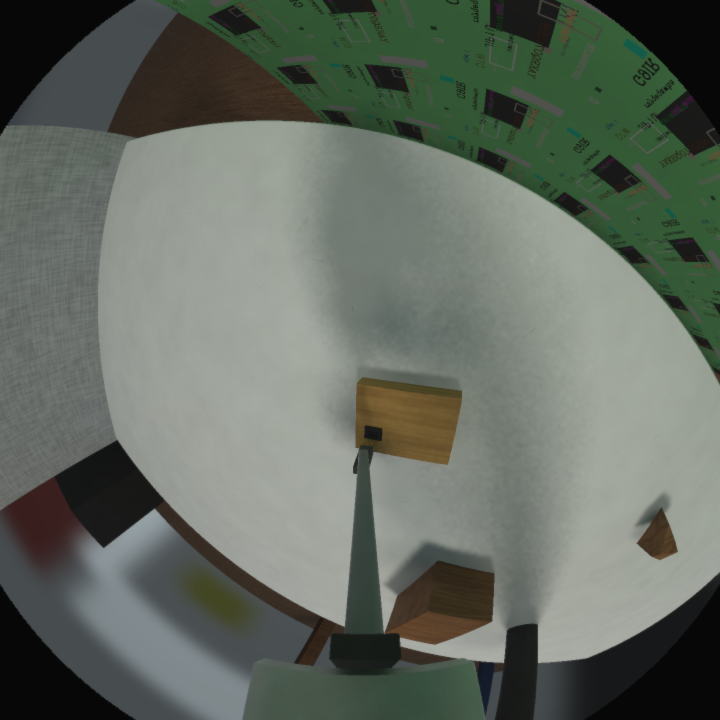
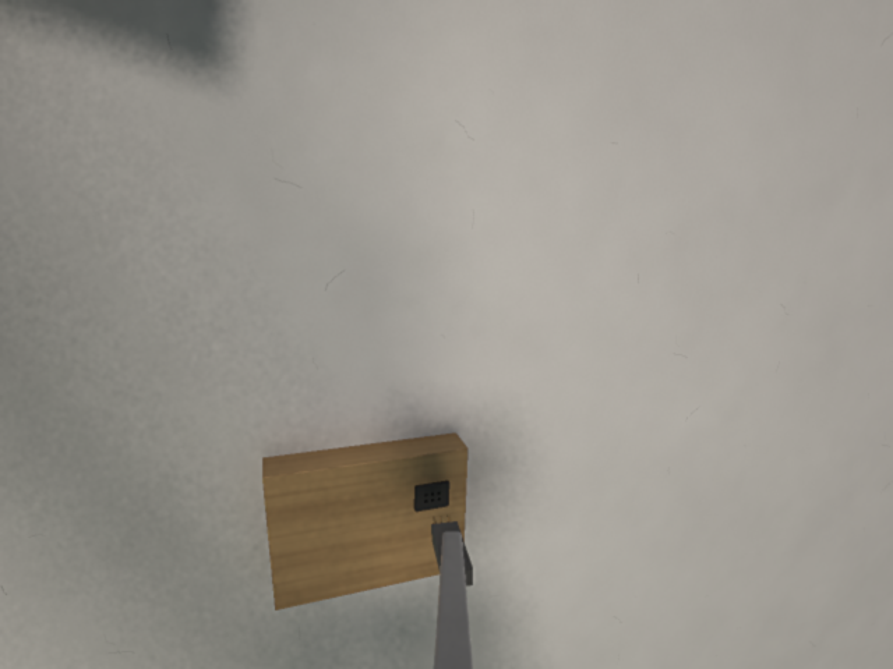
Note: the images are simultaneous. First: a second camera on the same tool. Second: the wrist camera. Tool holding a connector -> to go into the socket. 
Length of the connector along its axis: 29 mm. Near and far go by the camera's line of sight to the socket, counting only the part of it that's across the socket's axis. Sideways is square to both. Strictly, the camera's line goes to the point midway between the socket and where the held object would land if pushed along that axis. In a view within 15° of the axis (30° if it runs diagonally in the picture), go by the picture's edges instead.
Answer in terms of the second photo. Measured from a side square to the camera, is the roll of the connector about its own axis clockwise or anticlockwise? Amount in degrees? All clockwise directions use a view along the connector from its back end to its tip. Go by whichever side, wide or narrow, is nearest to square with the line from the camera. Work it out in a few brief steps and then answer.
Across its tip, its midline runs from (432, 520) to (449, 518)
Square to the camera, that would run from (433, 522) to (449, 517)
So it's rolled about 13° clockwise
Answer: 13 degrees clockwise
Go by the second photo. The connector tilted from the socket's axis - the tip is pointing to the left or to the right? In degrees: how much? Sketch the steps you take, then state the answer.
Tip at (441, 519)
10 mm back along its center line: (446, 538)
If it were straight, that would be at (450, 537)
The difference has a component of 3.9 px to the left
At about 3.15 px/mm, that's 3.9 / 3.15 = 1.2 mm
Its back end leans asin(1.2 / 10) = 7° that way, so its tip points to the right
Answer: 7 degrees right
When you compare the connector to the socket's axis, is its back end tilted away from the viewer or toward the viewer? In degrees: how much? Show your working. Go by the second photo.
Tip at (441, 519)
10 mm back along its center line: (446, 538)
If it were straight, that would be at (450, 537)
The difference has a component of 1.5 px toward the viewer
At about 2.43 px/mm, that's 1.5 / 2.43 = 0.6 mm
Its back end leans asin(0.6 / 10) = 3° that way, so its tip points away from the viewer
Answer: 3 degrees toward
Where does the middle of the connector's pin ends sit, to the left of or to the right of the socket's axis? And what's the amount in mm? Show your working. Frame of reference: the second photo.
Tip at (441, 519), socket at (432, 497)
Gap along the axis ≈ 13.4 mm
Pushed straight in, it lands at (429, 498)
Its miss has a component of 2.7 px to the left
Scale that way ≈ 2.78 px/mm
Offset = 2.7 / 2.78 = 1.0 mm
Answer: 1.0 mm left
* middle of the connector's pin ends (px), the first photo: (368, 444)
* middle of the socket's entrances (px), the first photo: (372, 433)
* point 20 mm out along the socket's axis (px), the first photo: (364, 449)
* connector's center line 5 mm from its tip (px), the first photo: (367, 448)
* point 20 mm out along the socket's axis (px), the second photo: (450, 530)
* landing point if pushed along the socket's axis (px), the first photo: (374, 434)
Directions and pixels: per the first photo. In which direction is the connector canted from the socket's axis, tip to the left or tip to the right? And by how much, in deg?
7 degrees left
